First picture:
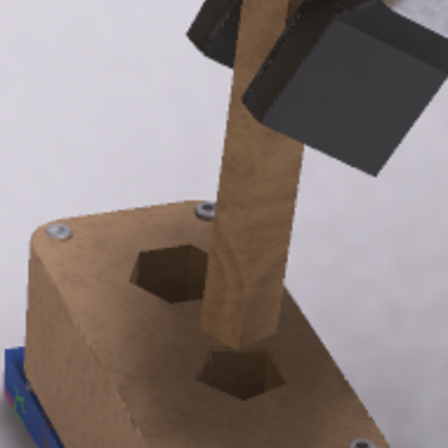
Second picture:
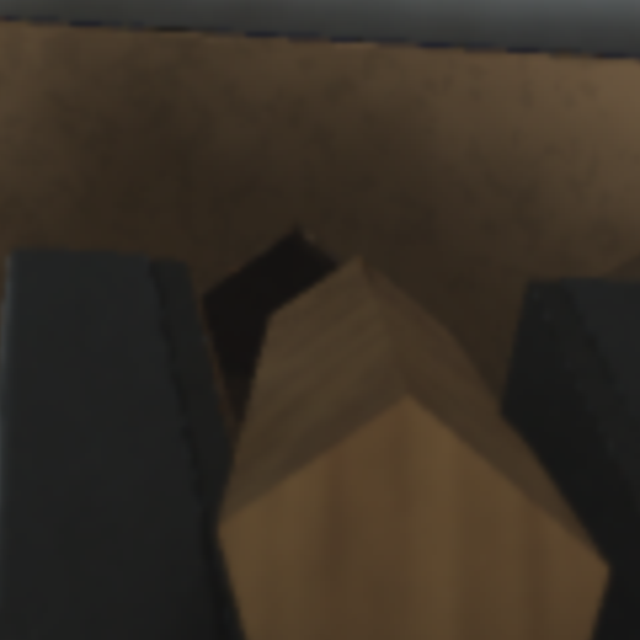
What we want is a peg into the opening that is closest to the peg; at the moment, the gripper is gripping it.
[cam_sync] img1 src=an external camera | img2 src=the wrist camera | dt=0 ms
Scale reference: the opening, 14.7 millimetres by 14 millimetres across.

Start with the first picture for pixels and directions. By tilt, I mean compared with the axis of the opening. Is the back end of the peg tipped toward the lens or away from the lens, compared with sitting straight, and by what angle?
Toward the lens, 9.3°
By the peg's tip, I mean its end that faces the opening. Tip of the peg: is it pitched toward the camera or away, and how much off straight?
Away, 9.3°
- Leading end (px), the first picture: x=237, y=322
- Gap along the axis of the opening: 7.6 mm
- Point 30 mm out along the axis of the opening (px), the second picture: x=372, y=402
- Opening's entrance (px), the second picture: x=295, y=336
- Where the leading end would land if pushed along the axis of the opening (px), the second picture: x=340, y=339
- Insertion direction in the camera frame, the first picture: [-0.09, 0.84, 0.53]
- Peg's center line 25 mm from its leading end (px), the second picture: x=367, y=397
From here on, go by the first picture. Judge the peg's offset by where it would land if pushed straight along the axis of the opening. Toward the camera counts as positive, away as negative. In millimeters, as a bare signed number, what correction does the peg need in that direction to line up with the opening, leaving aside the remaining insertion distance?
3.1
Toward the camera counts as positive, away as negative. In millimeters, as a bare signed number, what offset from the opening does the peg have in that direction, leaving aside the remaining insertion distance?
-3.1
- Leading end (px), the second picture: x=358, y=353
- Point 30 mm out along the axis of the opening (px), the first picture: x=254, y=219
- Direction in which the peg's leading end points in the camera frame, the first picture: [-0.13, 0.74, 0.66]
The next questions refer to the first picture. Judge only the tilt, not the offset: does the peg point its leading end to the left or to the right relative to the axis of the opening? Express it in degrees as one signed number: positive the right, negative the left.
-2.5
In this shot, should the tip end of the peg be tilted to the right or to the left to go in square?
It should be tilted to the right.
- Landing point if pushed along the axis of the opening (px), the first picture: x=234, y=359
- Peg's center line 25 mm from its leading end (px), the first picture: x=253, y=210
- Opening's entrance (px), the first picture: x=241, y=371
